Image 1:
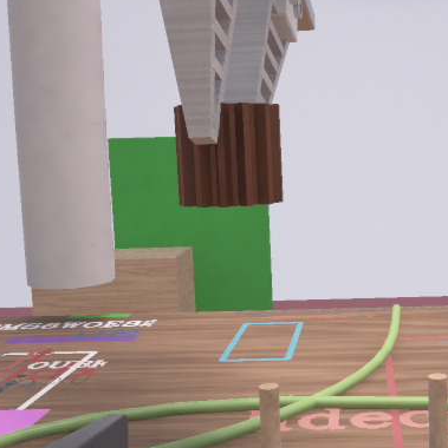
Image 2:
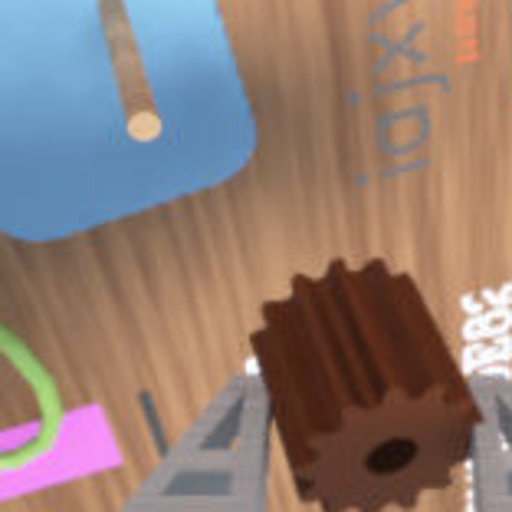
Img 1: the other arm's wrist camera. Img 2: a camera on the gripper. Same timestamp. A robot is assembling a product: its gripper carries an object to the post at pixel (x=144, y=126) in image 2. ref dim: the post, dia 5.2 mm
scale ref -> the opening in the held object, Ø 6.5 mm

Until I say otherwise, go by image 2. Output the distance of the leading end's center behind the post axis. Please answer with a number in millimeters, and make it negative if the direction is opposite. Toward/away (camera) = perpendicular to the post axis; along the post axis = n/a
6

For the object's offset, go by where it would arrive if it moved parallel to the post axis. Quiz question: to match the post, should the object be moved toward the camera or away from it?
Toward it

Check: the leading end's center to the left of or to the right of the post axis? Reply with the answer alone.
right

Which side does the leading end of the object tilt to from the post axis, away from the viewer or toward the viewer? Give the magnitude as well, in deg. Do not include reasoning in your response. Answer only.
0°
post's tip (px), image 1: [268, 386]
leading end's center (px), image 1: [232, 203]
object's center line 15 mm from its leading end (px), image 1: [228, 137]
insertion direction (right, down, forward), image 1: [0.03, 0.99, 0.11]
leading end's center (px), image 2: [337, 326]
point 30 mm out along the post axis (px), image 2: [177, 245]
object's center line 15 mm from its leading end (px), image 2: [373, 411]
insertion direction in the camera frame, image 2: [-0.31, -0.64, 0.71]
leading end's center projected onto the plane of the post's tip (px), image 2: [252, 121]
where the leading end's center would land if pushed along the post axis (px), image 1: [242, 410]
